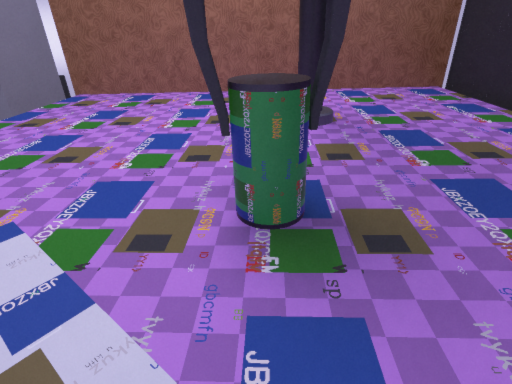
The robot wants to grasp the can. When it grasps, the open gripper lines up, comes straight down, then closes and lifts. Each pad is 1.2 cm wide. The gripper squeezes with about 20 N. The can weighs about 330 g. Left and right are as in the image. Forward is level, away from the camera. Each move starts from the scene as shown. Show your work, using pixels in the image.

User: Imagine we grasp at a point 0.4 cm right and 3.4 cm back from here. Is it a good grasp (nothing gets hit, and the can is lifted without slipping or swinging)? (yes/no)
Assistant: Open fingertips: (231, 146) and (320, 139)
Their height above the table: 7.9 cm
Way in: clear.
The fingers overlap it by 4.3 cm from their tips.
They meet a corner or a slope.
That's too steep for friction to hold.
Answer: no

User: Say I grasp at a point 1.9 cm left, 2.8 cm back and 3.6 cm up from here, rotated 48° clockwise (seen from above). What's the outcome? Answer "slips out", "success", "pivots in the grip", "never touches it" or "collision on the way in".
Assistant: Open fingertips: (212, 90) and (282, 99)
Their height above the table: 11.4 cm
Way in: clear.
The fingers overlap it by 0.8 cm from their tips.
They meet a corner or a slope.
That's too steep for friction to hold.
Answer: slips out
